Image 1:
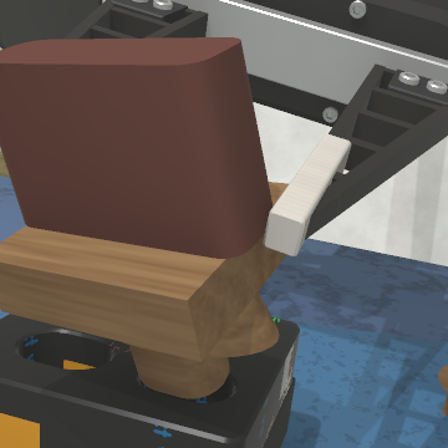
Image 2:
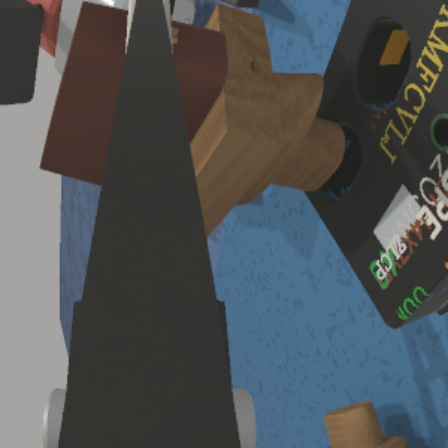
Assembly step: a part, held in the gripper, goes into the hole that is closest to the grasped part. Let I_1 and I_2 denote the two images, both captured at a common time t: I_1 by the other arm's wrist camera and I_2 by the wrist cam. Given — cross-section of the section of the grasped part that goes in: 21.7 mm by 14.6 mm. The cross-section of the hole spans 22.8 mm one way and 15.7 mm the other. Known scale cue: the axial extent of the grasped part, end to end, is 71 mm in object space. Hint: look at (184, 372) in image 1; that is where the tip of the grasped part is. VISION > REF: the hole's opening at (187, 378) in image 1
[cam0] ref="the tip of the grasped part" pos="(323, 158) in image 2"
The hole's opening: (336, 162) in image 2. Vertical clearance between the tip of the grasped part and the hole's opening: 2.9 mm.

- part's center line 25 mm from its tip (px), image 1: (161, 282)
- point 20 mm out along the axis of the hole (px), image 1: (194, 299)
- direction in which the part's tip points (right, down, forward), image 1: [0.11, 0.84, 0.53]
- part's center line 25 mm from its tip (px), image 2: (239, 137)
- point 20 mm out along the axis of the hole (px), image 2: (273, 172)
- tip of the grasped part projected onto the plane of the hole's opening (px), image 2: (331, 156)
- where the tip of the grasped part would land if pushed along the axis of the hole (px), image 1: (183, 383)
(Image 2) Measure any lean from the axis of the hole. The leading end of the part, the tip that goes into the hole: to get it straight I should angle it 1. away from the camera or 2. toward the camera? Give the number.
1
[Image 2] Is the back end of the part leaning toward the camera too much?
No
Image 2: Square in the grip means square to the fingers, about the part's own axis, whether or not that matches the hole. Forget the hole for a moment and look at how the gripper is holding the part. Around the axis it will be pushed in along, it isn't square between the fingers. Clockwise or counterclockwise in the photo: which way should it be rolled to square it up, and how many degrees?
counterclockwise, 6 degrees
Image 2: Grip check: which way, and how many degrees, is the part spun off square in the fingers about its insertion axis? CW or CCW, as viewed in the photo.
CW 6°
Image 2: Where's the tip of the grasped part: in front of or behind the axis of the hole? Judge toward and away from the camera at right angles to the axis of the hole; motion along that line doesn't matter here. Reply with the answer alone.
behind
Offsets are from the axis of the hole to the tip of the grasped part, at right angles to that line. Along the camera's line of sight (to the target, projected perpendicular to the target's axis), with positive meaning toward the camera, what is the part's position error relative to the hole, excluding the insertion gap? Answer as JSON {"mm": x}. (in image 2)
{"mm": -2}
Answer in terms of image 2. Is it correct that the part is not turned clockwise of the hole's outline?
No
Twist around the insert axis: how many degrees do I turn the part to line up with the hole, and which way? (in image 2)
11°, counterclockwise
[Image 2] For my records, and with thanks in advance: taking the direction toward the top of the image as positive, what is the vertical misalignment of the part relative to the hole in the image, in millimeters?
+2 mm
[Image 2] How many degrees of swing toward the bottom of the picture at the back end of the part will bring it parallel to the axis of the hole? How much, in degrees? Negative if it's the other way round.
19
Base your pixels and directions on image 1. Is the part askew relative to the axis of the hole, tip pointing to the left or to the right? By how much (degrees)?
15° right
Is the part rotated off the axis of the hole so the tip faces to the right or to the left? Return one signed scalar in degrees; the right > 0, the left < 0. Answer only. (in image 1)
15
